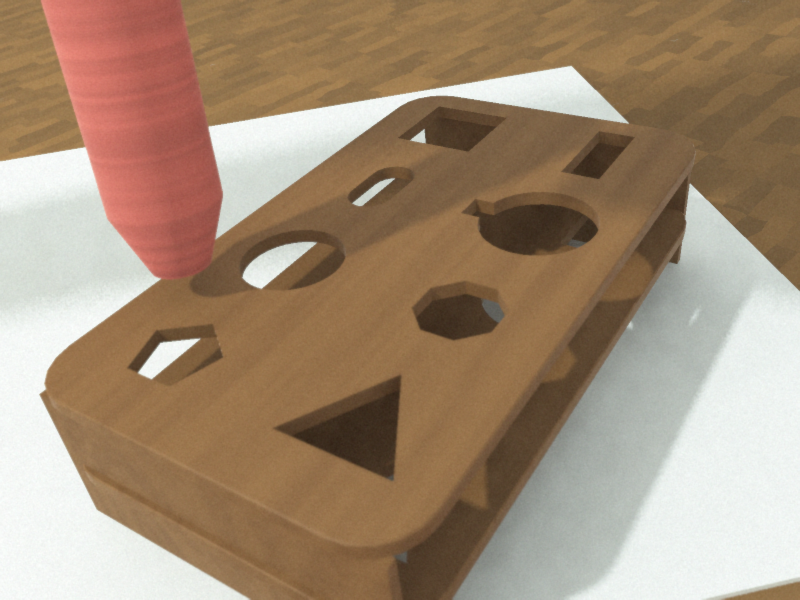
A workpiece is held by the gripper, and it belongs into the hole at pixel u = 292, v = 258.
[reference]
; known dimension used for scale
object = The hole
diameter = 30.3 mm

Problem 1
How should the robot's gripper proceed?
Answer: Tilt the workpiece's back end 2 degrees left and 6 degrees closer to the camera, pivoting on its tip. Move the workpiece 29 mm right and 4 mm farther from the camera. Then slide it straight in.
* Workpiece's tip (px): (181, 264)
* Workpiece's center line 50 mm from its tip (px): (132, 75)
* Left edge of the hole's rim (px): (239, 271)
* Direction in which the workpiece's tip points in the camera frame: [0.10, 0.86, 0.50]
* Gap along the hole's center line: 9 mm
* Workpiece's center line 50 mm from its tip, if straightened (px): (124, 83)
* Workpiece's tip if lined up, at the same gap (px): (286, 231)
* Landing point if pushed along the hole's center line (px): (190, 291)
